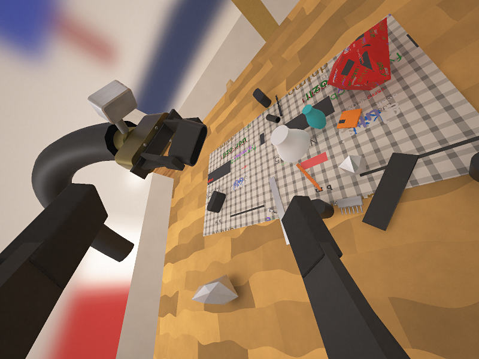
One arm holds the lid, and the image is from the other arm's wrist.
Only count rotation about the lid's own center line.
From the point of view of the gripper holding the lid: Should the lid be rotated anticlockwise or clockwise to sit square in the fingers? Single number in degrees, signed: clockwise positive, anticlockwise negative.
-17
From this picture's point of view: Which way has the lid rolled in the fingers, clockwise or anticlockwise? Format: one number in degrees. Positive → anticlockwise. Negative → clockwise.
17
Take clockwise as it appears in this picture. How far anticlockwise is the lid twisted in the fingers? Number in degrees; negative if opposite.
17
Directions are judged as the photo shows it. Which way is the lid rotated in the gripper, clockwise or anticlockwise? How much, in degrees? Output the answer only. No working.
Anticlockwise, 17 degrees
